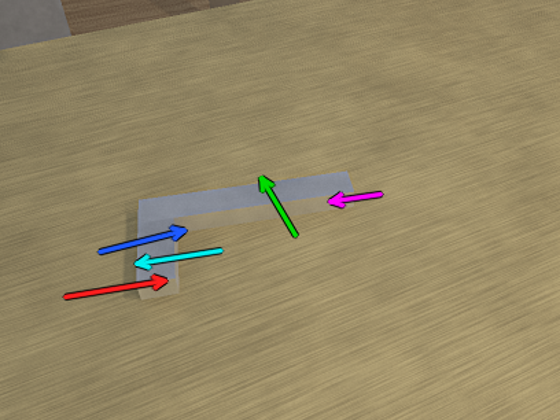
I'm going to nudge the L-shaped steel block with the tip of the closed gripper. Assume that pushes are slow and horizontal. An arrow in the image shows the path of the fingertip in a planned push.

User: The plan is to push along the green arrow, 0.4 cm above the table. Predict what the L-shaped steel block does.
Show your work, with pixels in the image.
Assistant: The push goes from [295, 235] to [261, 178].
In the image, it goes mostly up.
The center of mass is at [226, 216].
The push's line passes right of the center of mass.
Pushing up, right of the center of mass, turns it counterclockwise.
Answer: It slides, and turns counterclockwise by about 35° (seen from above).
